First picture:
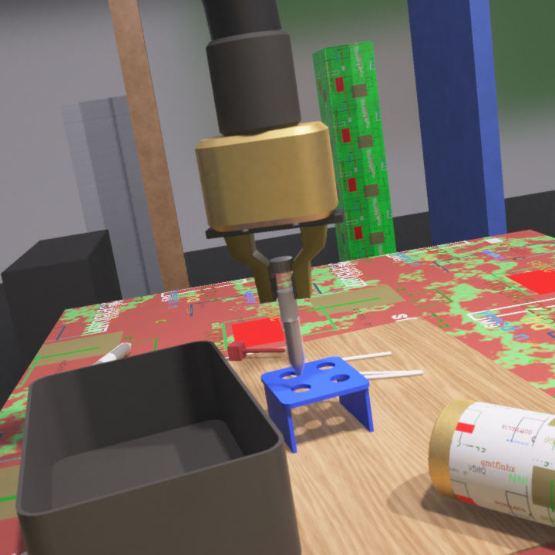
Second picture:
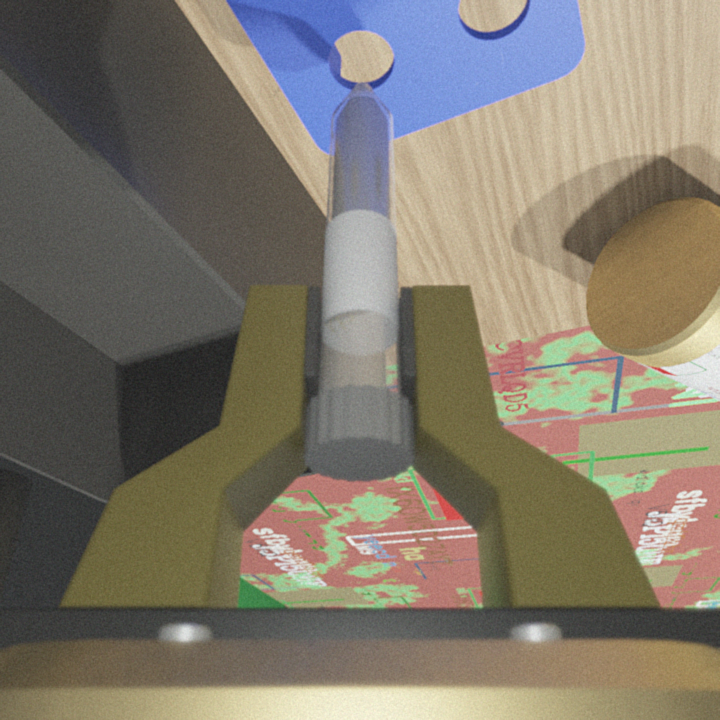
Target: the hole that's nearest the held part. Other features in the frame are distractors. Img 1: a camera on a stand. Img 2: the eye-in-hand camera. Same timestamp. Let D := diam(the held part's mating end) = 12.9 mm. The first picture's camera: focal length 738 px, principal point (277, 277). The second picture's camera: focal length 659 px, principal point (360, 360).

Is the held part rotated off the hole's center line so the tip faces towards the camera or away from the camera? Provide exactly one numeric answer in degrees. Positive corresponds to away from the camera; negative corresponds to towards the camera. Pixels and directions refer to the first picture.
0
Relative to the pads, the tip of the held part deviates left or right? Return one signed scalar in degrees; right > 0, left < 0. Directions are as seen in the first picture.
0
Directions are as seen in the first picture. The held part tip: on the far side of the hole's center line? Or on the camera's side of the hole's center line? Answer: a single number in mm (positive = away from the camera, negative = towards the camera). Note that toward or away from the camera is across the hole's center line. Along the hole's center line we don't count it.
0
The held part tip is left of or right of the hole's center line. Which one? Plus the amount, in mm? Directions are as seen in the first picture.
0 mm
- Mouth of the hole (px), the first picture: (301, 388)
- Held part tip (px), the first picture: (299, 375)
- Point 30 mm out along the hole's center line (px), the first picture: (295, 349)
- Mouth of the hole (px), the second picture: (361, 62)
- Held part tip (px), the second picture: (362, 88)
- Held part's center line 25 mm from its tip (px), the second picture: (361, 167)
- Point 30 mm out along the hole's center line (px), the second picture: (361, 151)
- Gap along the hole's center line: 9 mm
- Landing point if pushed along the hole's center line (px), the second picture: (362, 62)
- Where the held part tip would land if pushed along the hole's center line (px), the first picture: (301, 388)
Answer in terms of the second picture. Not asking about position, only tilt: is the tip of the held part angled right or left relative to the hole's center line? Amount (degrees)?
0°
